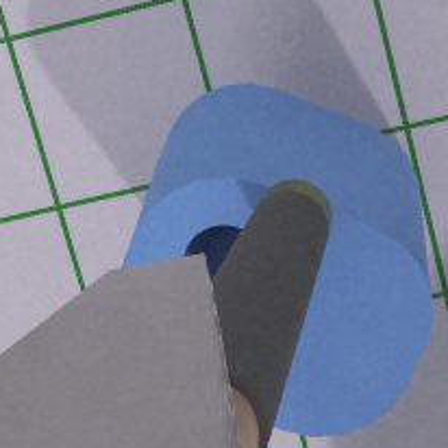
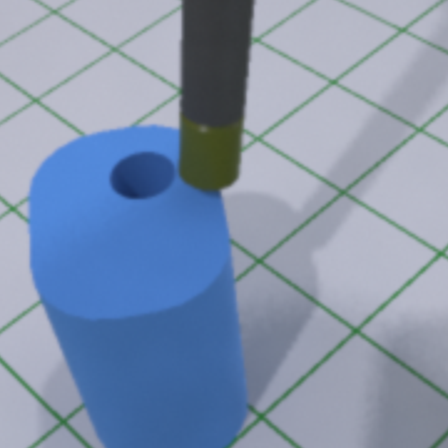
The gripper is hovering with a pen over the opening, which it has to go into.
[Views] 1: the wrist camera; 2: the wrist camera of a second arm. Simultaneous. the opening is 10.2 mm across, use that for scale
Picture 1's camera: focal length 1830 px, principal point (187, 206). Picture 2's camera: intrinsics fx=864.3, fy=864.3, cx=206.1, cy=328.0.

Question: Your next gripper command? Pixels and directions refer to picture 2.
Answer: Tilt the pen's back end 8.7° left and 5.7° towards the camera, pivoting on its leading end. Shift the pen 9.8 mm left and 5.3 mm away from the camera. Then slide it straight in.
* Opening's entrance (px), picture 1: (224, 265)
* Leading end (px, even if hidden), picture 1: (294, 216)
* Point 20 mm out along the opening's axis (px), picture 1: (213, 327)
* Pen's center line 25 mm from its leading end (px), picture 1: (279, 250)
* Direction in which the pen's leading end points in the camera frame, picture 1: [0.12, -0.14, 0.98]
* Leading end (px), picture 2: (208, 176)
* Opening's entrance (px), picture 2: (142, 175)
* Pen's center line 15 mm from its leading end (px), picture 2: (213, 87)
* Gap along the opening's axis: 2.4 mm
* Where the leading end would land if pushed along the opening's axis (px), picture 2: (210, 188)
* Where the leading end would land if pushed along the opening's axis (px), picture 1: (295, 209)
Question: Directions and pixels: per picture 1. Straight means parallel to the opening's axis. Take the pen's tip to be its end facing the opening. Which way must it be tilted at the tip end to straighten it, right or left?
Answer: left
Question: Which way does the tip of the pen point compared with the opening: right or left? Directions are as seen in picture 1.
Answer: Right
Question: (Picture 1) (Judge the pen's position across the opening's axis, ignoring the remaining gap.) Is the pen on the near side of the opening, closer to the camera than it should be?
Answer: Yes
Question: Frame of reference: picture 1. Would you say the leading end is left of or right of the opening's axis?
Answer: Right
